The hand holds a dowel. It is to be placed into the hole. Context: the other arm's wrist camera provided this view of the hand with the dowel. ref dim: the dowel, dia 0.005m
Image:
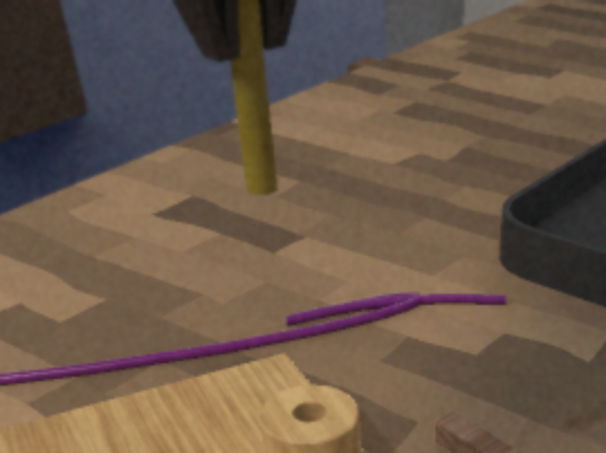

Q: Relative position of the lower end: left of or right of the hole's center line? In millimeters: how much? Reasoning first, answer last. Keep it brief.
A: Lower end at x=262, y=189, hole at x=309, y=412
Gap along the axis ≈ 44.4 mm
Pushed straight in, it lands at x=290, y=413
Its miss has a component of 18.3 px left
Scale that way ≈ 5.12 px/mm
Offset = 18.3 / 5.12 = 3.6 mm
=> left, 3.6 mm
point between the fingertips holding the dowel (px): x=245, y=51
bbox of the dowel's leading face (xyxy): [246, 183, 277, 195]
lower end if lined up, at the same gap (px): x=284, y=188
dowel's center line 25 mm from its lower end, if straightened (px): x=239, y=13
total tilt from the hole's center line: 1°
